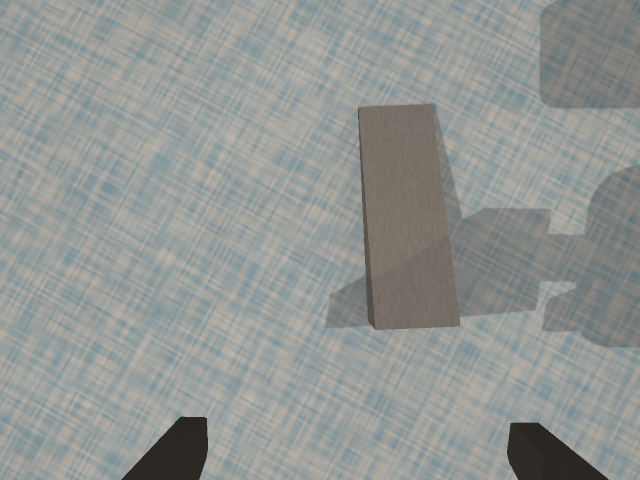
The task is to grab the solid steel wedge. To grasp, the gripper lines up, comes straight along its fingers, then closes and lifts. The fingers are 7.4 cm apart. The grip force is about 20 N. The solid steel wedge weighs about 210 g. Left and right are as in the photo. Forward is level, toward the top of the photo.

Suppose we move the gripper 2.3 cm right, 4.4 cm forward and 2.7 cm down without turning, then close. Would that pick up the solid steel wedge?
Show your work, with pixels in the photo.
Open fingertips: (303, 254) and (538, 258)
Their height above the table: 2.6 cm
Way in: clear.
Between the pads: nothing. They close 0.8 cm short of it.
Answer: No.

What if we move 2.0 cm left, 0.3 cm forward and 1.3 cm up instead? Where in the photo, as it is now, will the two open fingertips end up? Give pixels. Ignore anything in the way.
(98, 442) and (442, 447)
